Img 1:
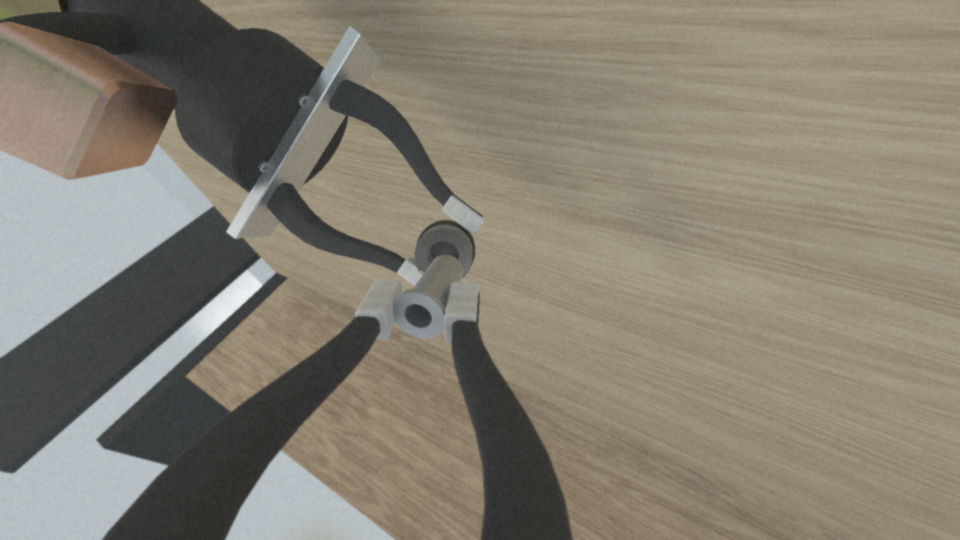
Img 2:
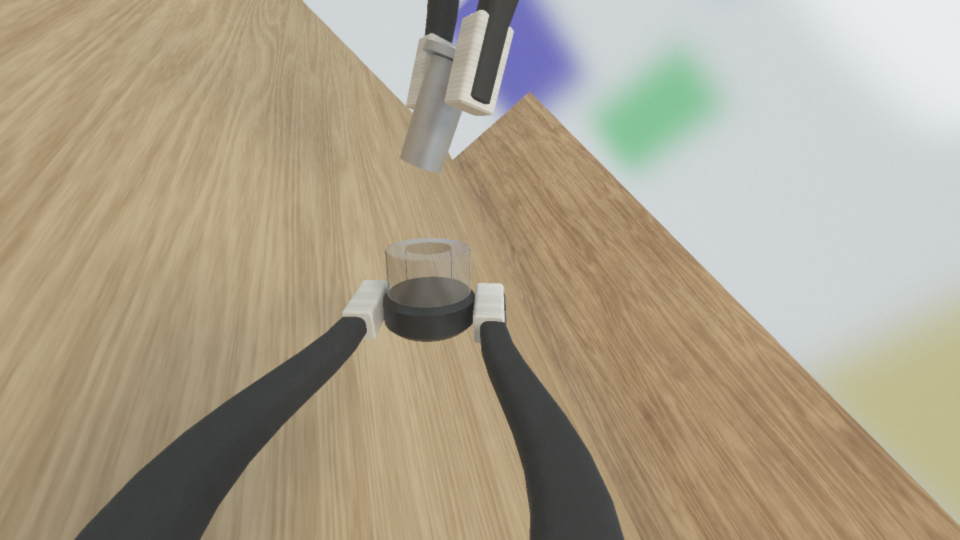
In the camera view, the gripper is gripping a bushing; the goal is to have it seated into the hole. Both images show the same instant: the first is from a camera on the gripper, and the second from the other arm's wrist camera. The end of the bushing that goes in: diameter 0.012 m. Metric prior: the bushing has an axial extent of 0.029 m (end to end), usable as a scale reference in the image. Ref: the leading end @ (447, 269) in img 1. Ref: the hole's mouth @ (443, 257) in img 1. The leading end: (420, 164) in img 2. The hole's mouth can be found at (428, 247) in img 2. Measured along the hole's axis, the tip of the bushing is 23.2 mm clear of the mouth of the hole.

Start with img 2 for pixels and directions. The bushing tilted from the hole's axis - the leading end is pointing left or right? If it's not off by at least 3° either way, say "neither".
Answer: left
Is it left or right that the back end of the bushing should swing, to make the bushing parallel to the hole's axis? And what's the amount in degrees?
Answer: left, 20°
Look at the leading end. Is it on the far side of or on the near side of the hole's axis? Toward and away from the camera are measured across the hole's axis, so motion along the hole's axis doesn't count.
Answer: far side
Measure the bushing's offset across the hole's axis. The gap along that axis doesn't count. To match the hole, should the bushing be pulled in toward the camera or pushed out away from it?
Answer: Pulled in
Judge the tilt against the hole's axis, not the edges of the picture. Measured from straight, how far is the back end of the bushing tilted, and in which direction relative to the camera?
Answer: 7°, toward the camera
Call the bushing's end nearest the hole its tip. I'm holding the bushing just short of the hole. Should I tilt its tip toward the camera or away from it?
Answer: Toward the camera.
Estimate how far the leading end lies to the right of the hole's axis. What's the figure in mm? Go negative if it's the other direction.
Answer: -1
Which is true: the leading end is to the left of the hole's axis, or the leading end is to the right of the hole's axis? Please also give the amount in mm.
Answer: left, 1 mm
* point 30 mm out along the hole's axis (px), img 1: (436, 274)
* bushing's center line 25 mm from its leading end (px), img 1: (422, 309)
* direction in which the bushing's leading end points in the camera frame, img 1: [0.21, -0.46, 0.86]
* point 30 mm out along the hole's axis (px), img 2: (425, 138)
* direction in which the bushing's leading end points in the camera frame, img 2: [-0.37, 0.87, 0.34]
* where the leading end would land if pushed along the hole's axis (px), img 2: (423, 245)
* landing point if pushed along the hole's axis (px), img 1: (450, 257)
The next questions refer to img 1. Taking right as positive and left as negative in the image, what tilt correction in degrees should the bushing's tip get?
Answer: -14°
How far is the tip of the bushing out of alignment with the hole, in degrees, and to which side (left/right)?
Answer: 14 degrees, right
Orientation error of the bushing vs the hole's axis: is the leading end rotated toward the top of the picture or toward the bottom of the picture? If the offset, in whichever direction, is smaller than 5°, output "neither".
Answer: up
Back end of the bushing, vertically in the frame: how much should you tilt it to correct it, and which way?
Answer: 15°, up
